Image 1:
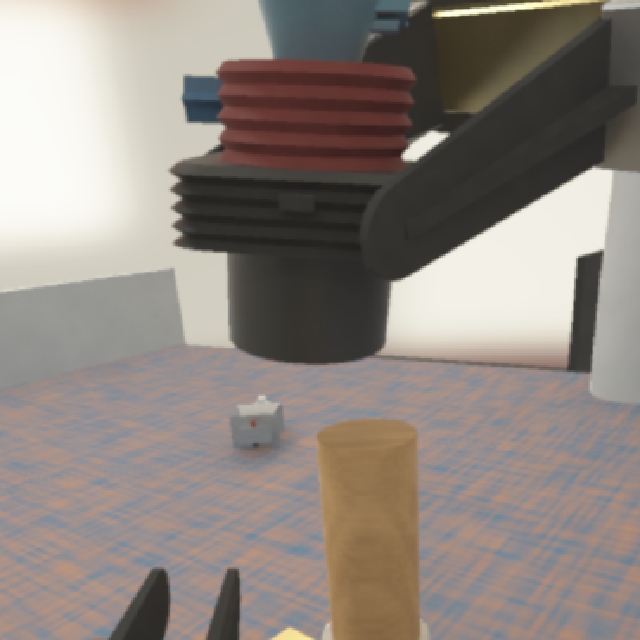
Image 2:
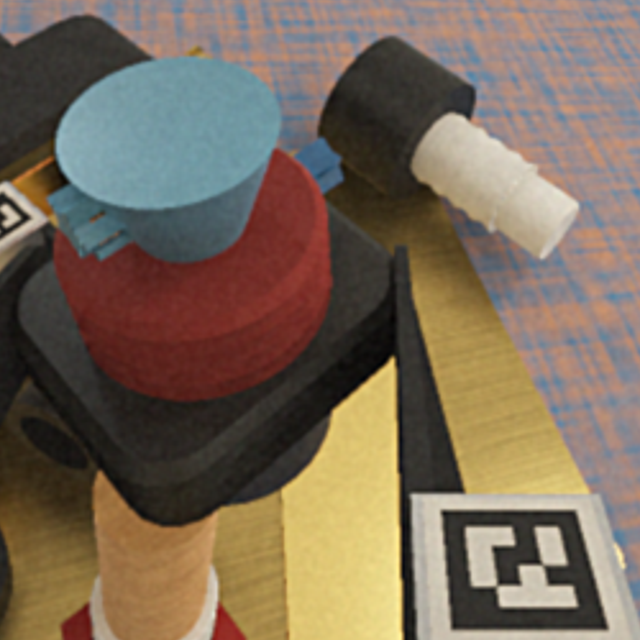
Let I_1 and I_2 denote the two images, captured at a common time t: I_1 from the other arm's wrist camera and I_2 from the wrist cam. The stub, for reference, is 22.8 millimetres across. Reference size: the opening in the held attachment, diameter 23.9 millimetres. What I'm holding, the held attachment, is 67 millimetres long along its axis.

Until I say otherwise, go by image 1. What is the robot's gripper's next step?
Tilt the held attachment's tail end 7° left and 8° away from the camera, pivoting on its leading end. Shift the held attachment 11.7 mm right and 5.4 mm towards the camera. Then push it straight on.
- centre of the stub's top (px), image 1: [366, 433]
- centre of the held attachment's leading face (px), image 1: [307, 337]
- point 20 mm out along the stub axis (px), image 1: [362, 344]
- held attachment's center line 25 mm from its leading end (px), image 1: [311, 216]
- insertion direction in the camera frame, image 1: [0.08, 0.92, 0.39]
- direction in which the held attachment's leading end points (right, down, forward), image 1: [-0.04, 0.86, 0.52]
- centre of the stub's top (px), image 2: [158, 488]
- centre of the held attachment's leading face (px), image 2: [233, 407]
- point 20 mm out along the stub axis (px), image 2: [159, 435]
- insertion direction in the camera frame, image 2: [-0.18, 0.71, 0.68]
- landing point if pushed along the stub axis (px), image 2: [225, 464]
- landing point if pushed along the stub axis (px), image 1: [315, 429]
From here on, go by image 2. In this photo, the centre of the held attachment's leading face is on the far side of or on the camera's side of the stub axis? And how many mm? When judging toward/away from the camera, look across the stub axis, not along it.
4.7 mm to the far side
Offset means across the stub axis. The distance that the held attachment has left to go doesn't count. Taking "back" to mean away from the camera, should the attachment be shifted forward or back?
forward
